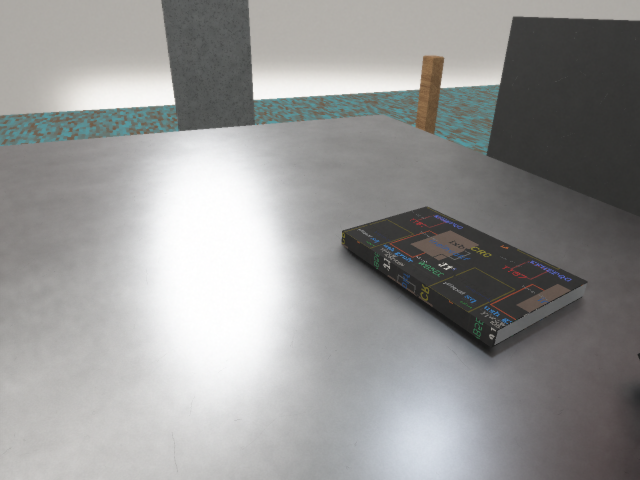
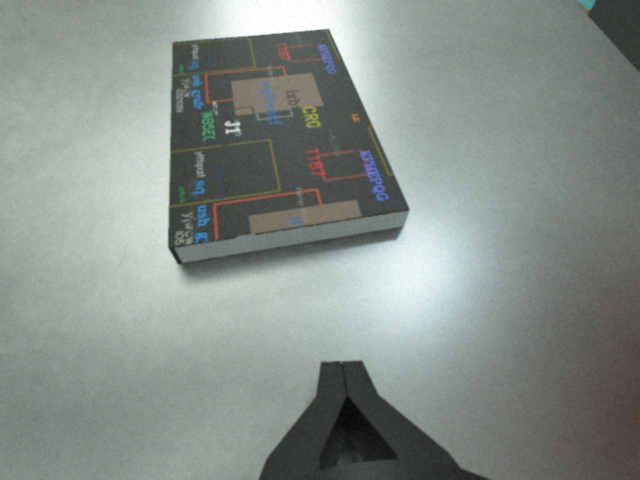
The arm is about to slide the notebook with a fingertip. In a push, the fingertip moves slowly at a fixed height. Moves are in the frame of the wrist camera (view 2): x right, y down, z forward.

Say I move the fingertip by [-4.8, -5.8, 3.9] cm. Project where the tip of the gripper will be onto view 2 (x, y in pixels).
[224, 207]

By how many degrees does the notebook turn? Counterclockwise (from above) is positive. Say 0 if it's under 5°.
-10
